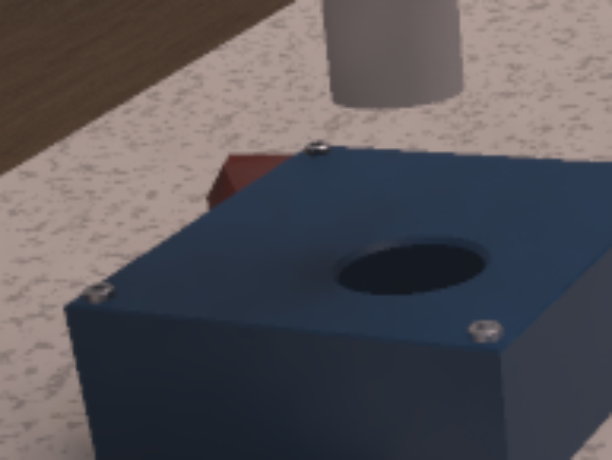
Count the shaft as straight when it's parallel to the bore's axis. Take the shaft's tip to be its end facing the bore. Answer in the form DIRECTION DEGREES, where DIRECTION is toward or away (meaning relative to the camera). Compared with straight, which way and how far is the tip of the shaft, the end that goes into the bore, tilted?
toward 3
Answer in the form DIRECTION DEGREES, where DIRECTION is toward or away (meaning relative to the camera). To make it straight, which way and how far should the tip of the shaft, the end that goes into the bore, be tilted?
away 3
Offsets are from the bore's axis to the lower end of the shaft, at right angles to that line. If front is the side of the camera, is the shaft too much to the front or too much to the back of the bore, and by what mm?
Too much to the back, 6.2 mm.
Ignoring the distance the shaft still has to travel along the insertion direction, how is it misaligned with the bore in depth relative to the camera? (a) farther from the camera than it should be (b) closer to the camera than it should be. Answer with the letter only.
a
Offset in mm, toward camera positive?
-6.2 mm
